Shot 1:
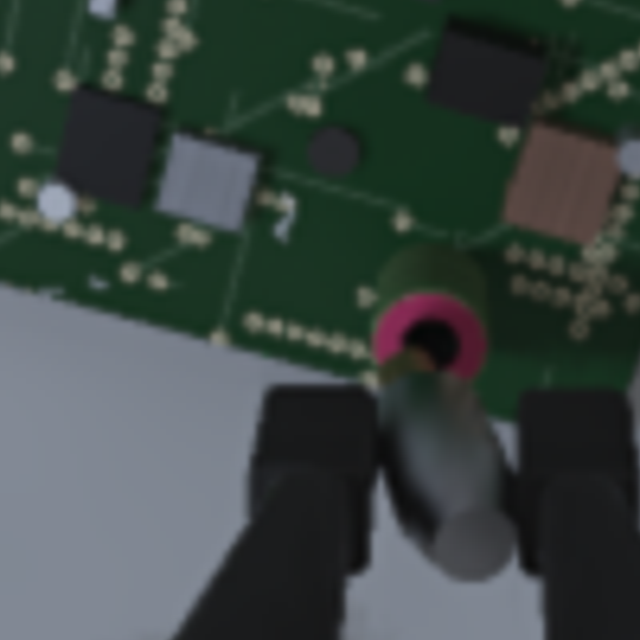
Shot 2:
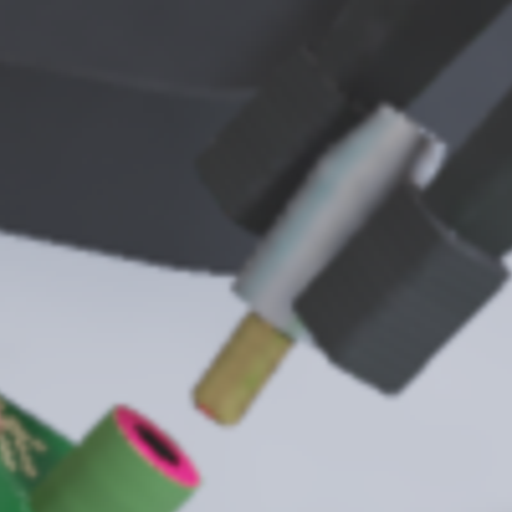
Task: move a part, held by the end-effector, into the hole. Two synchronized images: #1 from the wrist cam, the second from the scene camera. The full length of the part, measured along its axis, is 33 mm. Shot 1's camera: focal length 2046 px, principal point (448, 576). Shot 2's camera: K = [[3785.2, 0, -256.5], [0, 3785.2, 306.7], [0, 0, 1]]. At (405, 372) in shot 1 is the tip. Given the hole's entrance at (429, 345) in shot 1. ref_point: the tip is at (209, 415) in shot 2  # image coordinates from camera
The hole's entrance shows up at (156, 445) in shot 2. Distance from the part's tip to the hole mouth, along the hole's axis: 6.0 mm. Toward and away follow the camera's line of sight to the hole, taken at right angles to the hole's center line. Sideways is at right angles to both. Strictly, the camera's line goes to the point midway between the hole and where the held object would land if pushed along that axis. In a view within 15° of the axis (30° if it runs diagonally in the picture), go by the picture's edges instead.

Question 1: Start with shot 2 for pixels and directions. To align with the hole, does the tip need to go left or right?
Left

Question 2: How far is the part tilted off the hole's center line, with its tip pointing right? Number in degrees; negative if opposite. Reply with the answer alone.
8

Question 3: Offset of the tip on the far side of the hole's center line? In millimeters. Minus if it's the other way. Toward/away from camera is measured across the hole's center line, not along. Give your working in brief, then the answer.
Shot 2: tip at (209, 415), hole at (156, 445)
Shot 1: tip at (405, 372), hole at (429, 345)
Let g be the gap along the axis, d the offset away from shot 2's camera, and s the offset to the right in shot 2
s ≈ 1.6 mm
In shot 2 it looks 5.4 mm out along the axis: 0.96 g + 0.28 d = 5.4
In shot 1 it looks -2.2 mm across the axis (right is positive): 0.71 d - 0.71 s = -2.2
Solving: g = 6.1 mm, d = -1.5 mm
=> -1.5

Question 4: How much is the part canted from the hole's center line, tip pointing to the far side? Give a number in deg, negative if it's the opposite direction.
-8
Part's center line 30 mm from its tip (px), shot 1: (467, 527)
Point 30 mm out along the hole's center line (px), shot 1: (424, 495)
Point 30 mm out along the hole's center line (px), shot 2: (372, 217)
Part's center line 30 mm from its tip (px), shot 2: (395, 151)
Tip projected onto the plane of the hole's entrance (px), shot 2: (166, 460)
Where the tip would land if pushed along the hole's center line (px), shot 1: (406, 345)

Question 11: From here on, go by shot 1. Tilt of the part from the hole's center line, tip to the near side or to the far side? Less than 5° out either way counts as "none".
none

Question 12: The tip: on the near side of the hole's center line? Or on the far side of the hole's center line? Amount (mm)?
Far side, 0.1 mm
